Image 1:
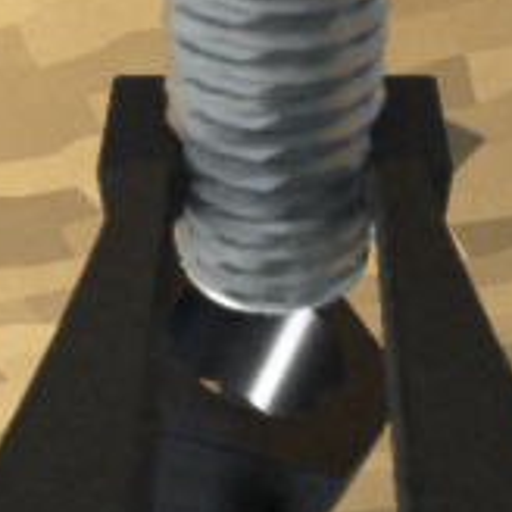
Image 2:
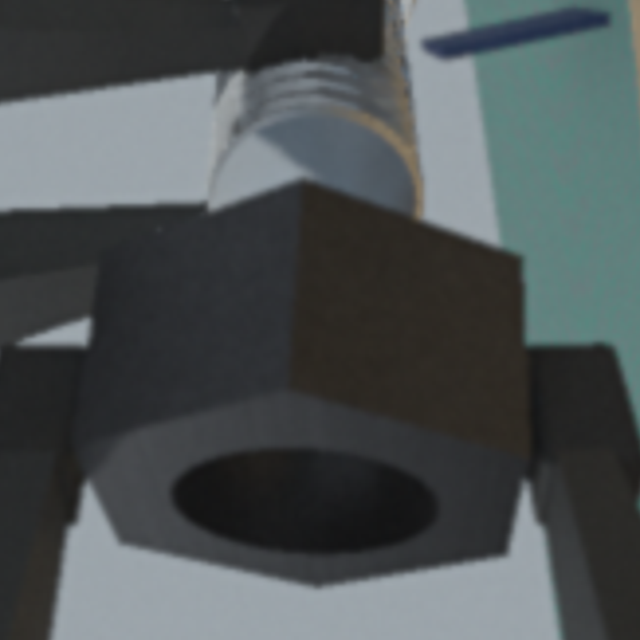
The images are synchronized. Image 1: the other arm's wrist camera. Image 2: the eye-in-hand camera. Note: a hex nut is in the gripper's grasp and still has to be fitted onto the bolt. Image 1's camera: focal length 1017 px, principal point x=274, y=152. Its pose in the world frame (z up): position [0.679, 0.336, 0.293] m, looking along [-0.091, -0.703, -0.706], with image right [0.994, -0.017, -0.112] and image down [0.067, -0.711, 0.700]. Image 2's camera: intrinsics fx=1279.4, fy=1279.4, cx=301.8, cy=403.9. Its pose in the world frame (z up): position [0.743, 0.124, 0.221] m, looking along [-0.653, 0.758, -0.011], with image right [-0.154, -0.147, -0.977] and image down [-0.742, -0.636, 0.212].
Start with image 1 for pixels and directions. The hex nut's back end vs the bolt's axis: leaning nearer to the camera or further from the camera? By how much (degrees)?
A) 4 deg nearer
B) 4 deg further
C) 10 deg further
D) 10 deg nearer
A
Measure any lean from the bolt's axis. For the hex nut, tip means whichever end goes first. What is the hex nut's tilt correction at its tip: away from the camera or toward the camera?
The tip needs 4° toward the camera.
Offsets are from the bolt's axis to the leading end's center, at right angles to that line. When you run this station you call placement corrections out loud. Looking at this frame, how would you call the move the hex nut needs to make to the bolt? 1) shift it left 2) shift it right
2
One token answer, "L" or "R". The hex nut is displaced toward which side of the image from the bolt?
L
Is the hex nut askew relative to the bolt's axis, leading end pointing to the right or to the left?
Right
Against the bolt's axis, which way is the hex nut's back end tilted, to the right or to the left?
Left
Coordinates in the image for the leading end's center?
x=259, y=342
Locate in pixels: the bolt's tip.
x=275, y=249
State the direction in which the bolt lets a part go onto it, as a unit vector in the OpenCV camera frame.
[0.00, -0.81, -0.59]
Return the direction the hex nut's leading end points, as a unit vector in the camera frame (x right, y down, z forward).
[0.36, -0.79, -0.49]
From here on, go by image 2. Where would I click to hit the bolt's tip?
x=315, y=206
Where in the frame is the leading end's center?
x=316, y=314
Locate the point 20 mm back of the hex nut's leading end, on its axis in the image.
x=304, y=502
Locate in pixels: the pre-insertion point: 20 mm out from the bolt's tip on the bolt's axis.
x=316, y=321
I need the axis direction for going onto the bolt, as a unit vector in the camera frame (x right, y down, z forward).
[0.00, -0.66, 0.75]
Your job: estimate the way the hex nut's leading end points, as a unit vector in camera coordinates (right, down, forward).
[0.06, -0.88, 0.46]
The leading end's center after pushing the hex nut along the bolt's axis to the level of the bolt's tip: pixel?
x=315, y=223
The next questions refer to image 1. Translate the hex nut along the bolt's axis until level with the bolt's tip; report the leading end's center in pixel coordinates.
x=258, y=250
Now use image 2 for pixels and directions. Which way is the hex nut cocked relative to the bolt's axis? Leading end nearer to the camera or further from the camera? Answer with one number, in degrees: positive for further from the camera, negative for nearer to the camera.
-21
